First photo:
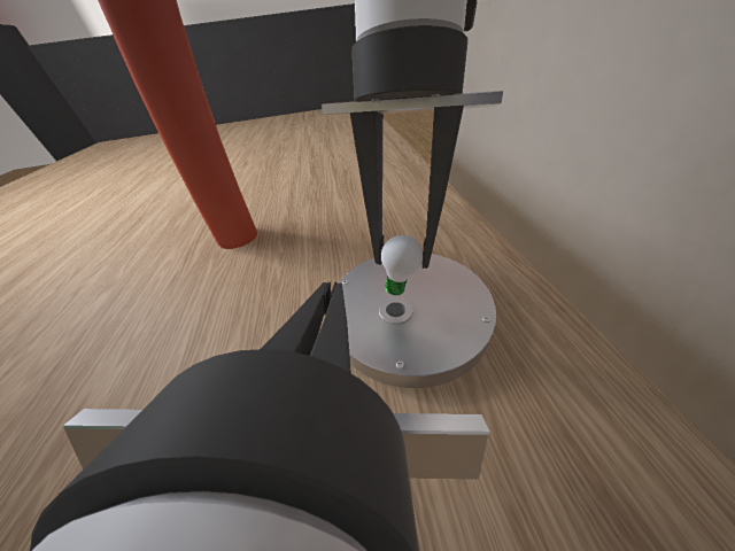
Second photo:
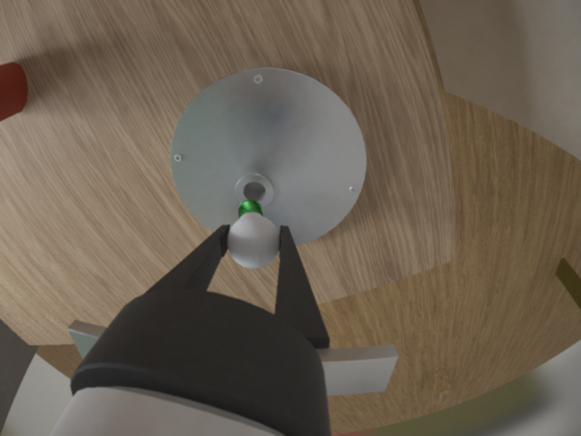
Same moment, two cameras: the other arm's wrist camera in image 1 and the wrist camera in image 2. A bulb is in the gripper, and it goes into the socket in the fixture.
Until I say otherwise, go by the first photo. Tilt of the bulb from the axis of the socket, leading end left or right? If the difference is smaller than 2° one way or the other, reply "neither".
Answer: Left
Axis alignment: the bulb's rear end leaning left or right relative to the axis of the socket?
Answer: Right
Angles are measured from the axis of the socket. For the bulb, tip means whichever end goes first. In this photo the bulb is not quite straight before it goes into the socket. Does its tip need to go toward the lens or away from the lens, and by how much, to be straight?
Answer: Toward the lens, 2.3°
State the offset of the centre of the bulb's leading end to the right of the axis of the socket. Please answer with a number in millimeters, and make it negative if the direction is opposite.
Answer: 0.0
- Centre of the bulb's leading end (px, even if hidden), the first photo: [394, 288]
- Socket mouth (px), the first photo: [395, 309]
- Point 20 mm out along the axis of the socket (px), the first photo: [394, 294]
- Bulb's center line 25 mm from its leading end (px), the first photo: [399, 267]
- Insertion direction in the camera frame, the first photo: [0.10, 0.75, 0.66]
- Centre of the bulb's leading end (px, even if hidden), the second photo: [250, 209]
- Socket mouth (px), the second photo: [254, 192]
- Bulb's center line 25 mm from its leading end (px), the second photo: [252, 230]
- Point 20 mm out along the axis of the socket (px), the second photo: [251, 205]
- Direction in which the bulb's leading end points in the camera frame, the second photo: [-0.18, -0.55, 0.81]
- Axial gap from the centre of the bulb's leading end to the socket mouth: 25.8 mm
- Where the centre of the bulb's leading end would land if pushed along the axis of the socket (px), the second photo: [254, 191]
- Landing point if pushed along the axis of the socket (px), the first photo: [395, 309]
